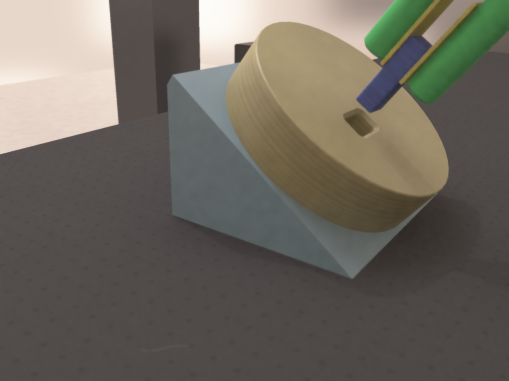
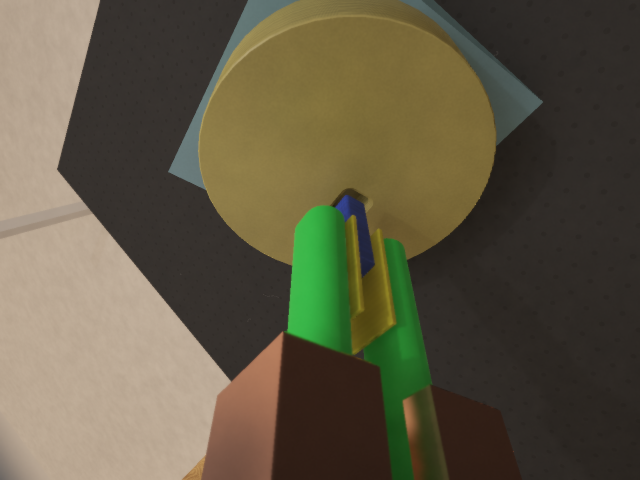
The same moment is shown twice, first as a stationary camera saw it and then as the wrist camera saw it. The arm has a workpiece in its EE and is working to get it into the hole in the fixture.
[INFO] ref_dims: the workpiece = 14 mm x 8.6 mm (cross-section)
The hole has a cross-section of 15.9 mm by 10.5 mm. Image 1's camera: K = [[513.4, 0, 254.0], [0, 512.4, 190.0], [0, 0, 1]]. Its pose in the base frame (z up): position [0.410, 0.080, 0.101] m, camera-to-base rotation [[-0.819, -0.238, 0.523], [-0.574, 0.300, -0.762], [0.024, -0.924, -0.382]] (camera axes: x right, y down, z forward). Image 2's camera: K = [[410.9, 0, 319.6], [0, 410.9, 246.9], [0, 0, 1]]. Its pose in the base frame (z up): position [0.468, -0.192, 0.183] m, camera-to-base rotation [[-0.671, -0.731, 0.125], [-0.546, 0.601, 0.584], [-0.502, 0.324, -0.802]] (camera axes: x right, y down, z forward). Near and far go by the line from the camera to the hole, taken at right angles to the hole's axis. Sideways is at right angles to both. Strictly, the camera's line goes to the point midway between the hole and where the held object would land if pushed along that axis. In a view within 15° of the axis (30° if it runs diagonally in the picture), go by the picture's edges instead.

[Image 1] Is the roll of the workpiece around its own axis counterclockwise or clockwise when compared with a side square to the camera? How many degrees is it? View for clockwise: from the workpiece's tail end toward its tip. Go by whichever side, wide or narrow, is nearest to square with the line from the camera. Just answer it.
11° clockwise

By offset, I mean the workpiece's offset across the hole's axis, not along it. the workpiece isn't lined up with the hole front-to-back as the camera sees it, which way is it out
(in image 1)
back, away from the camera

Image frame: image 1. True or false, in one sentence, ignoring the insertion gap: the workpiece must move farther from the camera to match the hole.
False, it must not move farther from the camera.

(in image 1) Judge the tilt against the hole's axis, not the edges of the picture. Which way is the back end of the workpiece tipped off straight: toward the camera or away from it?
The back end is tipped away from the camera.

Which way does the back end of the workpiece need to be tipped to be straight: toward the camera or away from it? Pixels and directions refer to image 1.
The back end needs to be tipped toward the camera.
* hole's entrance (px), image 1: (361, 122)
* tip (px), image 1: (368, 104)
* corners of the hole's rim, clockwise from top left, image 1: (344, 117), (360, 110), (377, 127), (362, 135)
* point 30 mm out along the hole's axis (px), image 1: (412, 68)
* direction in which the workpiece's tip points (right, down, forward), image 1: [-0.53, 0.64, 0.56]
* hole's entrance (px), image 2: (347, 209)
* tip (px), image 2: (344, 212)
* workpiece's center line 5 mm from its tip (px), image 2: (345, 220)
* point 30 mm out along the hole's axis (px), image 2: (351, 267)
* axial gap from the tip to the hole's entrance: 6.6 mm
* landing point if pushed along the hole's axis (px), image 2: (343, 201)
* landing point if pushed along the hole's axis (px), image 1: (358, 115)

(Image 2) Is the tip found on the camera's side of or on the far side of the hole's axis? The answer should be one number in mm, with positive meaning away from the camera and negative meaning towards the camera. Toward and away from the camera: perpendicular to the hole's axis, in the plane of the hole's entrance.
-4.2

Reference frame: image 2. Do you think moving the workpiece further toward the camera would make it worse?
Yes
